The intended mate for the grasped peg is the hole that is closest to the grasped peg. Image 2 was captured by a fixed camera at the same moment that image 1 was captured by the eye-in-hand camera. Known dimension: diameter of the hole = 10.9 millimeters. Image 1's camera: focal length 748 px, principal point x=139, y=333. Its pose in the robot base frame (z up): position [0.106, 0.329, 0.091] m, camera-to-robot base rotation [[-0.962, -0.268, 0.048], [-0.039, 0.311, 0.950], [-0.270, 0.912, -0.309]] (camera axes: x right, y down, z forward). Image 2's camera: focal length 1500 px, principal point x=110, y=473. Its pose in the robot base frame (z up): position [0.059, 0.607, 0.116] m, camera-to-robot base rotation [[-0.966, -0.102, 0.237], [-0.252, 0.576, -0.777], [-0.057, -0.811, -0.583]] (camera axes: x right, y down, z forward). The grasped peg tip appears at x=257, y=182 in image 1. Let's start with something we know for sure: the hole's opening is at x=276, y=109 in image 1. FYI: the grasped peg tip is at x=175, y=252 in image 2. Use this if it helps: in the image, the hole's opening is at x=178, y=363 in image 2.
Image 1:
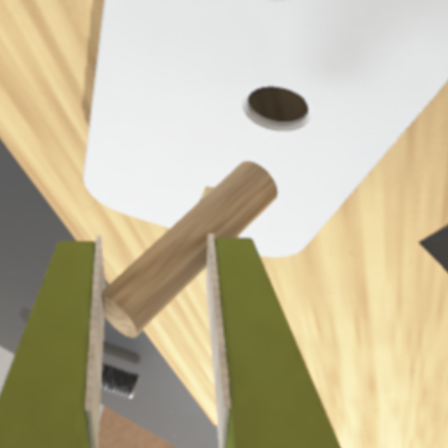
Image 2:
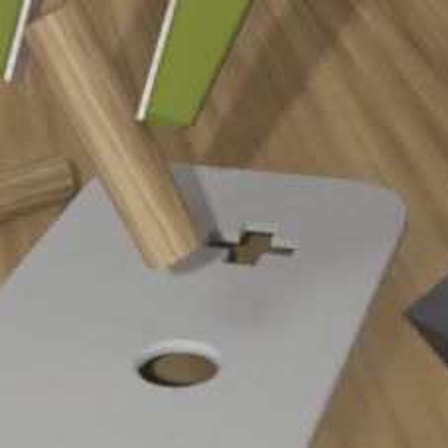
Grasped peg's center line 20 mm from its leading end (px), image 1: x=177, y=258
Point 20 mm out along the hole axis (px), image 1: x=250, y=208
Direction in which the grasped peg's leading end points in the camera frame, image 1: [0.68, -0.66, 0.33]
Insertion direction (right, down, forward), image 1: [0.27, -0.91, 0.31]
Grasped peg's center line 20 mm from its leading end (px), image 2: x=102, y=114
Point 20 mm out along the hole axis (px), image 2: x=173, y=228
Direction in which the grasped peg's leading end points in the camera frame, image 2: [0.47, 0.81, 0.34]
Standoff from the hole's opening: 15.8 mm
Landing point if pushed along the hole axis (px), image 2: x=179, y=356
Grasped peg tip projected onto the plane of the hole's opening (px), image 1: x=277, y=104
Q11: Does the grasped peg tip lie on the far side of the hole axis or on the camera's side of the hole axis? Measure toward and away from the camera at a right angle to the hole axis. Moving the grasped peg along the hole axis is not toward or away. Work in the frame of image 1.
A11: Camera's side
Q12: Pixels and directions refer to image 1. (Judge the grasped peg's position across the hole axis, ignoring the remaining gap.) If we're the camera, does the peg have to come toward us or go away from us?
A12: away from us
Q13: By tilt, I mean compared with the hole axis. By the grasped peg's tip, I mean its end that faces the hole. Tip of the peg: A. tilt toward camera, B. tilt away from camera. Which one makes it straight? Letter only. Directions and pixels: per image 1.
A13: A
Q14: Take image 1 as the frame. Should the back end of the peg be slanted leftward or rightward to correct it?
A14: It should be slanted rightward.
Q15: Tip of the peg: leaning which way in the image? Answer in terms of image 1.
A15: Right
